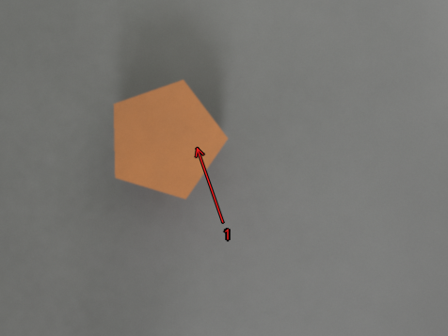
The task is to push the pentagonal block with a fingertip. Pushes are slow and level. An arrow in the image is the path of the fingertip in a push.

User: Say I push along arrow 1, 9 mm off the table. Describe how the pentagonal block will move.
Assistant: It slides, and turns counterclockwise by about 15° (seen from above).
